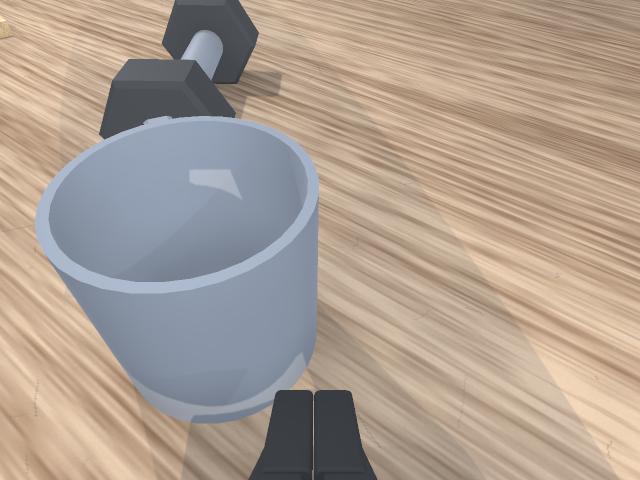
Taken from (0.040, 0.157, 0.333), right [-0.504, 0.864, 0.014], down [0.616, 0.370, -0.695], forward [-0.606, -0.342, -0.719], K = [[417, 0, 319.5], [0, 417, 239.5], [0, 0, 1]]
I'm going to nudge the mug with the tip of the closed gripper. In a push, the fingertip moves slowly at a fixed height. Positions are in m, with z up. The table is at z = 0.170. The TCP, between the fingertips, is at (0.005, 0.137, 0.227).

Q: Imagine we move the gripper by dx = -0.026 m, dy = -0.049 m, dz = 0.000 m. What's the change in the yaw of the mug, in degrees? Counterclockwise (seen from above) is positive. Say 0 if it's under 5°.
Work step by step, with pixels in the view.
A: The push goes from (313, 422) to (224, 274).
In the view, it goes mostly up.
The center of mass is at (207, 271). Projected to the push's height, it's at (196, 230).
The push's line passes through the center of mass.
Pushing up, through the center of mass, slides it with almost no turn.
Answer: 0

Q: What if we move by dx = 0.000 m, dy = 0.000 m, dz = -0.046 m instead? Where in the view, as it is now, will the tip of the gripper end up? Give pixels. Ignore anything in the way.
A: (313, 475)
